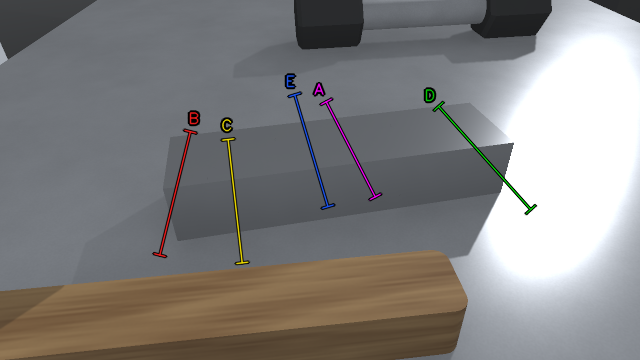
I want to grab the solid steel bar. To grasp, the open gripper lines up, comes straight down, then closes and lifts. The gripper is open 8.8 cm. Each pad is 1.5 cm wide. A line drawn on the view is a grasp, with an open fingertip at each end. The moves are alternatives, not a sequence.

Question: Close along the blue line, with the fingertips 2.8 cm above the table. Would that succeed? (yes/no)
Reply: no

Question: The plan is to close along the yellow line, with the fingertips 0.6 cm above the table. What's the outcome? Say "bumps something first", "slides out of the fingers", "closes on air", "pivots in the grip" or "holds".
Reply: pivots in the grip

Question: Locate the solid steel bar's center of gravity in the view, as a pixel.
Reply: (337, 165)

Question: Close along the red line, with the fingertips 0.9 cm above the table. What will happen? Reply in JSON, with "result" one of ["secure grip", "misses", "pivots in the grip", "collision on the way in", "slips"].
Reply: {"result": "pivots in the grip"}

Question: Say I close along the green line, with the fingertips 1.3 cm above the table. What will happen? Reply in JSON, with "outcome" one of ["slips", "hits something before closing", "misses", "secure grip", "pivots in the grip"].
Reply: {"outcome": "pivots in the grip"}
